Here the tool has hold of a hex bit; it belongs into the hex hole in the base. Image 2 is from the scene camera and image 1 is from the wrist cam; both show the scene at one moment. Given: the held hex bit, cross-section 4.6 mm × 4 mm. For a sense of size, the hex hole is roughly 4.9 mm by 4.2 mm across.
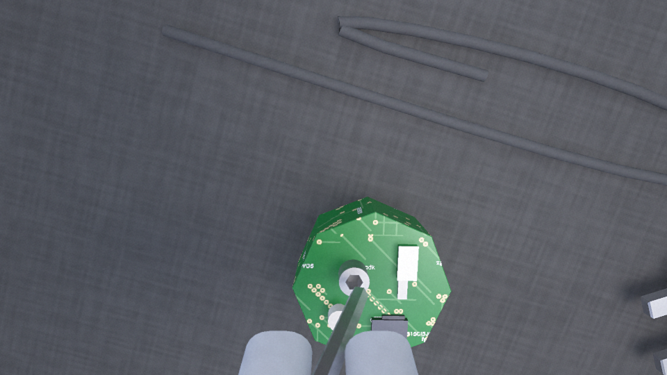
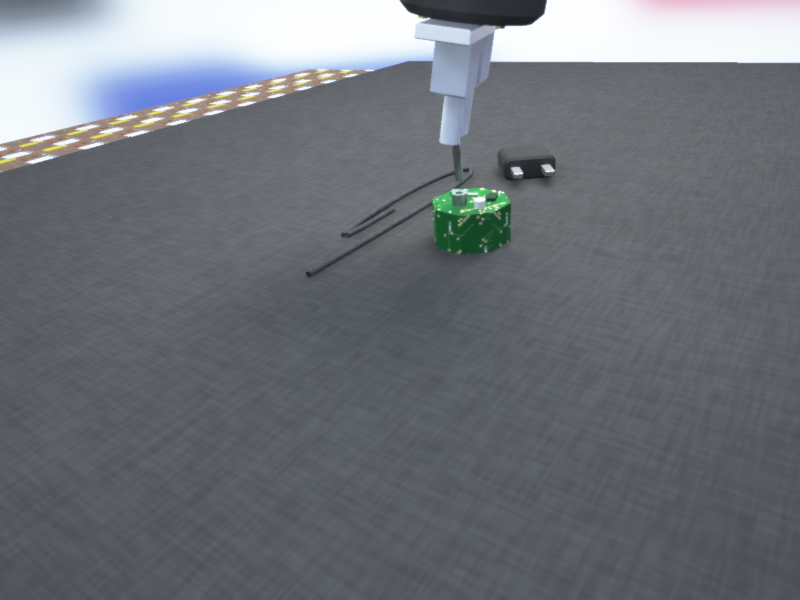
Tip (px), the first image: [359, 294]
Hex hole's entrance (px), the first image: [354, 282]
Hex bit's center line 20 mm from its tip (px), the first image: [342, 335]
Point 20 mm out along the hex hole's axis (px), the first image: [359, 318]
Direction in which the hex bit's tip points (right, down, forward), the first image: [0.24, -0.17, 0.96]
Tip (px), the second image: [459, 180]
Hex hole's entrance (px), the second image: [459, 192]
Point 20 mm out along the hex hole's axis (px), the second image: [457, 157]
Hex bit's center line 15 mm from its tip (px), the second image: [457, 156]
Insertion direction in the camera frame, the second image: [0.08, 0.87, 0.49]
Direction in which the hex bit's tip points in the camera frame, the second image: [0.15, 0.71, 0.69]
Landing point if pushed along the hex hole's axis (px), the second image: [459, 192]
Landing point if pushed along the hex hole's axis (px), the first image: [357, 283]
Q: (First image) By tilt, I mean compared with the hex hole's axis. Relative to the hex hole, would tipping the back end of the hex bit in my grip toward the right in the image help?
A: Yes
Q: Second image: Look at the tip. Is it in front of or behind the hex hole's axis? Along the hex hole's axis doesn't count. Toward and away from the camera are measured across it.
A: Behind
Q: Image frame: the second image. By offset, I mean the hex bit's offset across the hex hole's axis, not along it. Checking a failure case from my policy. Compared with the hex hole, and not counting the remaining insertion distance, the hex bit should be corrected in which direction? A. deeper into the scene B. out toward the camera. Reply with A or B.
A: B
